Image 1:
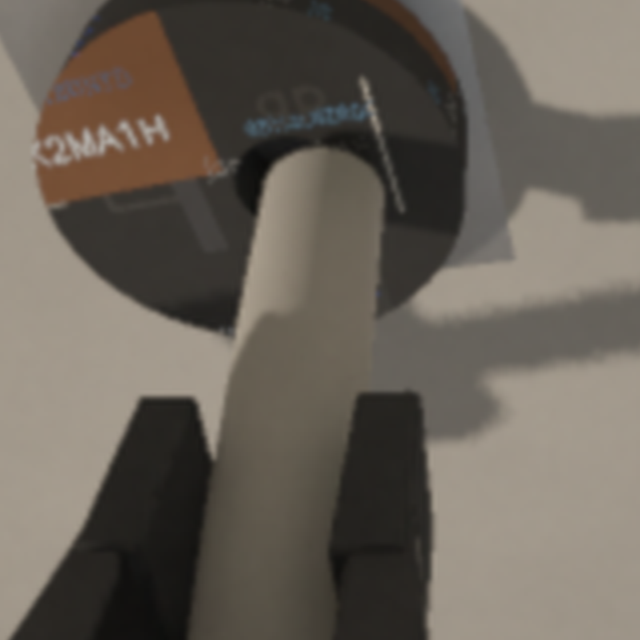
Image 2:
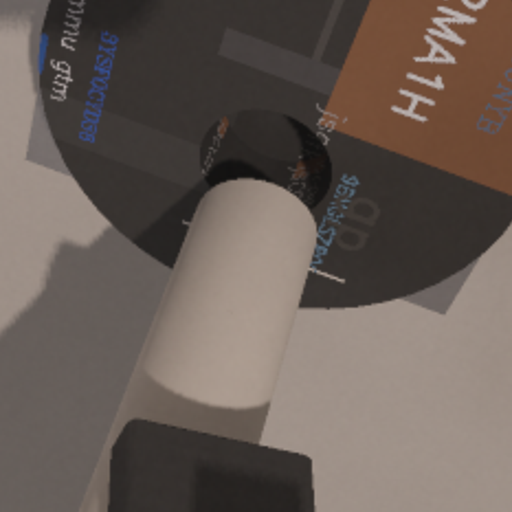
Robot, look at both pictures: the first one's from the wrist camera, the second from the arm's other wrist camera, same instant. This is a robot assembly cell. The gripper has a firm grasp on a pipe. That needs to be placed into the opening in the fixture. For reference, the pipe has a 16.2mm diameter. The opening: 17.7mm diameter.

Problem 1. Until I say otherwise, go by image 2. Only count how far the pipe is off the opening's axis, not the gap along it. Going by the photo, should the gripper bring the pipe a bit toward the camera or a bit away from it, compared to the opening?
A bit toward the camera, 5.8 mm.
